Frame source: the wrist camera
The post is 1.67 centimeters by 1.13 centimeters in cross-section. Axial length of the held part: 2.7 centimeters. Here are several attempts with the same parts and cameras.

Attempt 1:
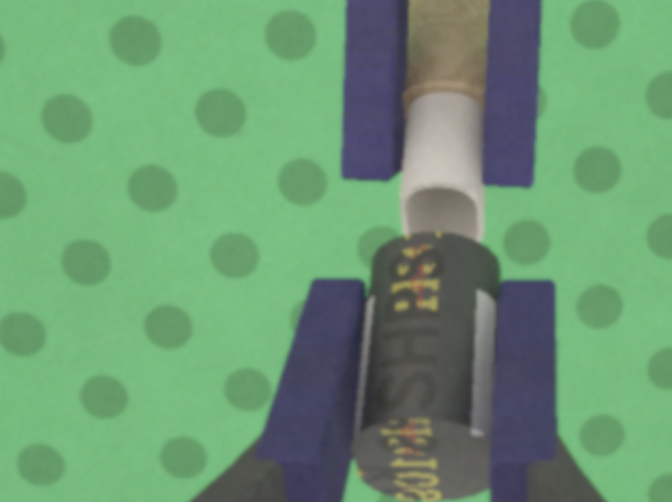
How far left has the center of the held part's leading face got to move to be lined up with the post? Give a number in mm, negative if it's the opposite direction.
0.0

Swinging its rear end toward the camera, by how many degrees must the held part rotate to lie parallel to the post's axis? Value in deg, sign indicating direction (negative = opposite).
0

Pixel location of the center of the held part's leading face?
[438, 279]

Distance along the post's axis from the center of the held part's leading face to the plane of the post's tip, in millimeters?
10.1 mm

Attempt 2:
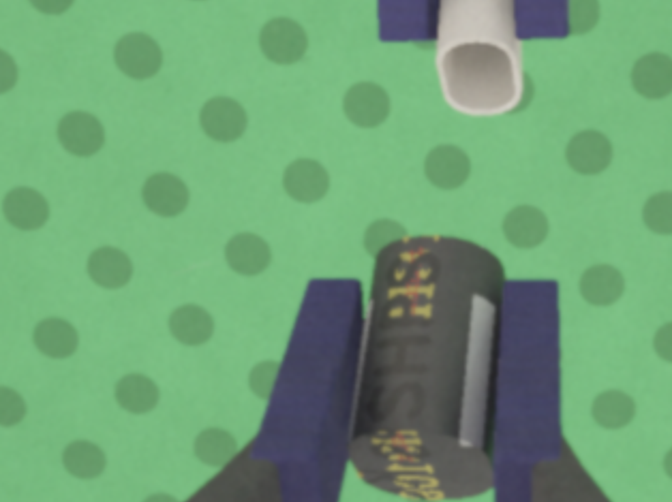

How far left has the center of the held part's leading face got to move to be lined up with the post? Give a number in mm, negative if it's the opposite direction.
-3.5

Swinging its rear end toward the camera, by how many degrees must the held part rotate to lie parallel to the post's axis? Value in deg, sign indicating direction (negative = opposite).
3

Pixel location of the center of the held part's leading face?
[443, 278]

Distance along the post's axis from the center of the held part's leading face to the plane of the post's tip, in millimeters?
29.2 mm

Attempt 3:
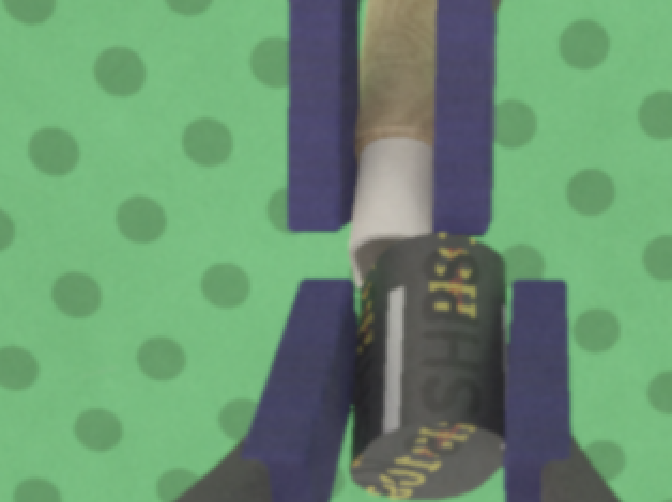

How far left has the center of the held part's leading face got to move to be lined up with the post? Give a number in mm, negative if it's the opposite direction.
5.2

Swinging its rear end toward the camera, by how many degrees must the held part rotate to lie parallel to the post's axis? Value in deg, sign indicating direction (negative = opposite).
1

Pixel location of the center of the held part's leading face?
[432, 279]

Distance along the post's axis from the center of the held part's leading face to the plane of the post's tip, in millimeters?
1.6 mm

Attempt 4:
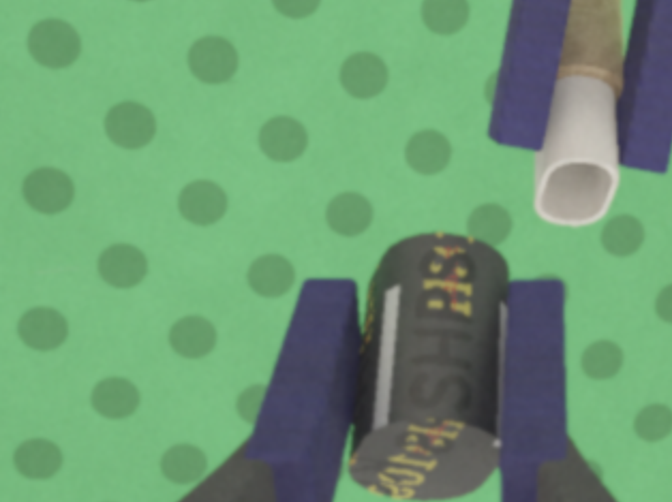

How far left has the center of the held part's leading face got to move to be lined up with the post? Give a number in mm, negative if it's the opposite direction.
-19.4

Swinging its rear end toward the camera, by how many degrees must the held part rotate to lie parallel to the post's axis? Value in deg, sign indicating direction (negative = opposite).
0

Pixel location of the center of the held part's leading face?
[437, 279]

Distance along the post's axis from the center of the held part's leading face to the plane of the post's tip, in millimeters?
22.3 mm

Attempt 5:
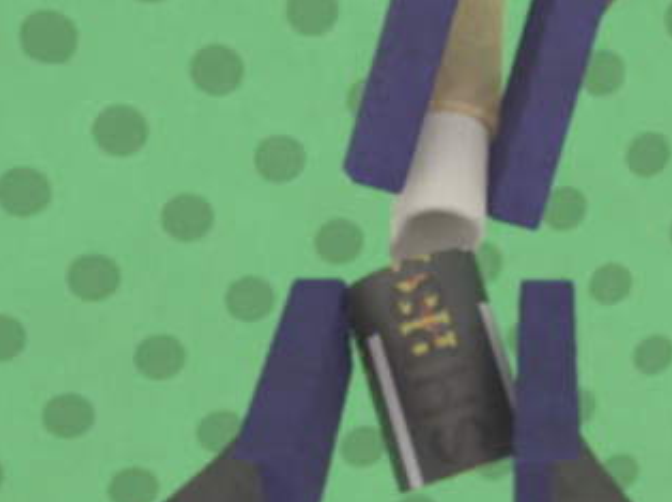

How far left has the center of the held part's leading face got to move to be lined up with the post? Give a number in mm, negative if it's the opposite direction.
-3.5

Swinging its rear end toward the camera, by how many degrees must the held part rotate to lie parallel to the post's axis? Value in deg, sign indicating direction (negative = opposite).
23

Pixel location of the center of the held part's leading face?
[406, 275]

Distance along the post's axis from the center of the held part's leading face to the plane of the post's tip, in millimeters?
6.2 mm
